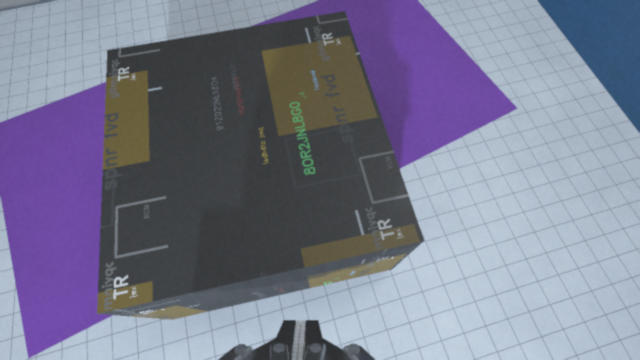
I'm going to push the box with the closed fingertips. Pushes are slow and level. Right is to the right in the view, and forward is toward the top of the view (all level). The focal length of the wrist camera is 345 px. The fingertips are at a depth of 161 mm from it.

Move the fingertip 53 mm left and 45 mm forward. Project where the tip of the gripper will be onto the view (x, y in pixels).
(201, 247)

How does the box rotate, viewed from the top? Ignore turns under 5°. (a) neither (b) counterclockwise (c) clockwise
c

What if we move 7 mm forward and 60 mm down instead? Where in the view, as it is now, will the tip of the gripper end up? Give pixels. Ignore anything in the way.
(306, 327)
